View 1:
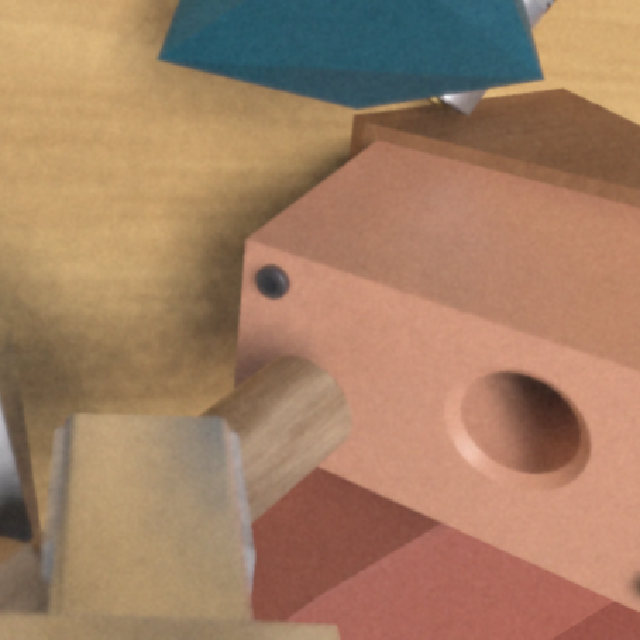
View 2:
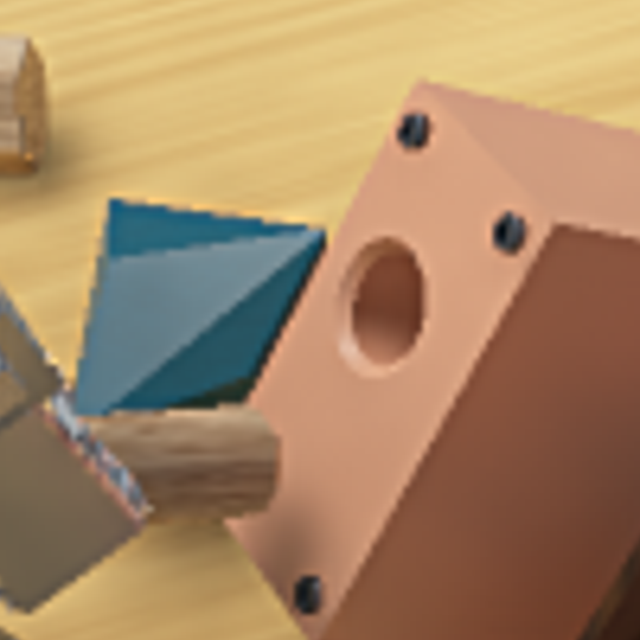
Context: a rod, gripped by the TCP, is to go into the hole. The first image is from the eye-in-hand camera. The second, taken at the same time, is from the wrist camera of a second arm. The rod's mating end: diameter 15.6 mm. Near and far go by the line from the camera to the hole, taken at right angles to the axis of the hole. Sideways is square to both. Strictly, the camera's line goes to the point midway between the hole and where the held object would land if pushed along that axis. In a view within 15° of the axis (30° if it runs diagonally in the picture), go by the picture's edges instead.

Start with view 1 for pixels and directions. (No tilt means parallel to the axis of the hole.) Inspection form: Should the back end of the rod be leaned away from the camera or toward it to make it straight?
The back end should be leaned 6.0° toward the camera.
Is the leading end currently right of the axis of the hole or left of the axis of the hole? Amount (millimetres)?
Left, 24 mm
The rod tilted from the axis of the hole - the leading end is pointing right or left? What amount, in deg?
Right, 6.4°
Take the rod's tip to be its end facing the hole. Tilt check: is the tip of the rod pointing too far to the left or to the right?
right
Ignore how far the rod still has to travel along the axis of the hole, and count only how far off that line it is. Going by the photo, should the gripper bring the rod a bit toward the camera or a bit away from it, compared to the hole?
A bit toward the camera, 11 mm.
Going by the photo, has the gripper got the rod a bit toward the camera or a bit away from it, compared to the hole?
A bit away from the camera, 11 mm.
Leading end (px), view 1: (314, 395)
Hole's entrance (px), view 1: (514, 429)
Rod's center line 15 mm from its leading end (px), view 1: (252, 446)
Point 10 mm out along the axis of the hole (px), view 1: (490, 467)
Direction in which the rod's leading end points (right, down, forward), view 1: [0.72, -0.37, 0.59]
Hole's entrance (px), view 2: (379, 307)
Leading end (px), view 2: (259, 460)
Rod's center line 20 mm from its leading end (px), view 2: (139, 469)
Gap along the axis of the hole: 8 mm
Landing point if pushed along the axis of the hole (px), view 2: (303, 464)
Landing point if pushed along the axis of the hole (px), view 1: (338, 370)
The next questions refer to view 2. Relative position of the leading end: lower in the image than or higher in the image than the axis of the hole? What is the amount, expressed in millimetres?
Lower, 24 mm
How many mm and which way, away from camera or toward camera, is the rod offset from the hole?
12 mm away from the camera.
